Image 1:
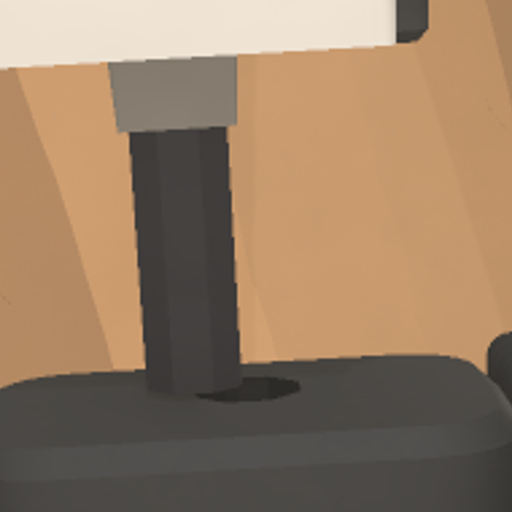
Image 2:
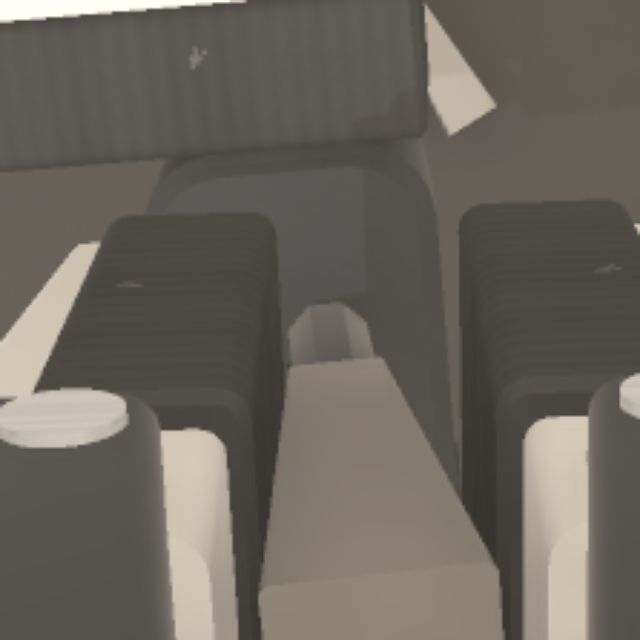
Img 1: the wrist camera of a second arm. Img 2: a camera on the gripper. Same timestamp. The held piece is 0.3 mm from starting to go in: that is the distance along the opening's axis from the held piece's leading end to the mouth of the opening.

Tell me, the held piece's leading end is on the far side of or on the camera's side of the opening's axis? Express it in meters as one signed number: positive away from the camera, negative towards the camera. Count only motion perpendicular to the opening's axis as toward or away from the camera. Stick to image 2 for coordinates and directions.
-0.0027
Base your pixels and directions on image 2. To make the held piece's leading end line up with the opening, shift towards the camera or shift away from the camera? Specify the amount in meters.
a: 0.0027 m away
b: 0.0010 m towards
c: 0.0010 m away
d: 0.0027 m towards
a
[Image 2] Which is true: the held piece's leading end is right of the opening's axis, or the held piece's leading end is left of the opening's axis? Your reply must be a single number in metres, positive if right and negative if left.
-0.0002
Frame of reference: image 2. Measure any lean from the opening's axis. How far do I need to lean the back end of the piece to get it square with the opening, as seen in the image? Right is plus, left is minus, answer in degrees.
-3.5°
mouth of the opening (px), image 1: (247,389)
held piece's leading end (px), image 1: (195,386)
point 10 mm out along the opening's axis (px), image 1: (236,194)
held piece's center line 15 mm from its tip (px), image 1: (175,87)
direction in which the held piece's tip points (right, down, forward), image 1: [0.06, 0.96, 0.26]
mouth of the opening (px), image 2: (330,379)
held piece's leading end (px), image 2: (328,340)
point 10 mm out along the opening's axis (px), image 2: (329,435)
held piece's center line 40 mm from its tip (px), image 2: (376,619)
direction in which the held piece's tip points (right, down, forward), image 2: [-0.08, -0.38, 0.92]
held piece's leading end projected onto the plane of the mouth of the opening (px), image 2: (328,338)
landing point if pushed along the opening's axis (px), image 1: (195,391)
